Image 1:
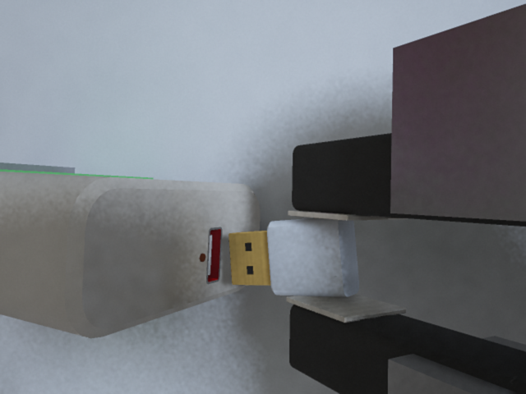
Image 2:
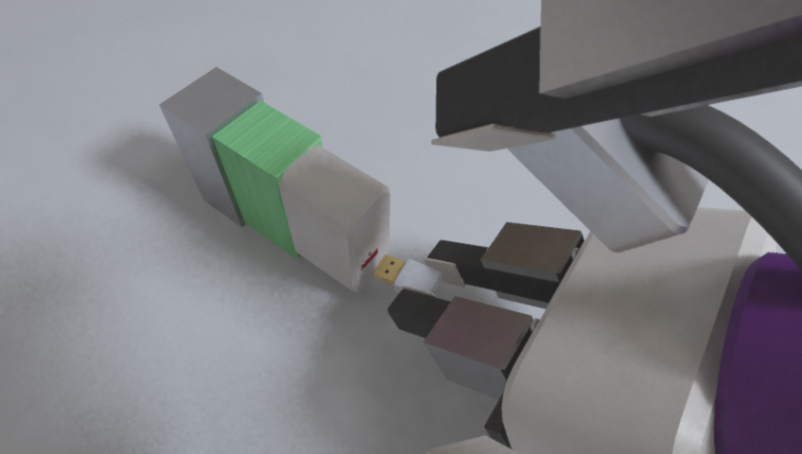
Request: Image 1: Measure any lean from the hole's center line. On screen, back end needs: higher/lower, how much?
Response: Lower, 7°
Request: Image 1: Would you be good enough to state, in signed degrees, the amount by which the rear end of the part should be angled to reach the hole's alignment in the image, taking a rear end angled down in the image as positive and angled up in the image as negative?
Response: +7°
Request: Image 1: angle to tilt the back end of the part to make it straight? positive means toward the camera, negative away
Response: -9°
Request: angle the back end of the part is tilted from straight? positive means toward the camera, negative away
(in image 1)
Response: +9°
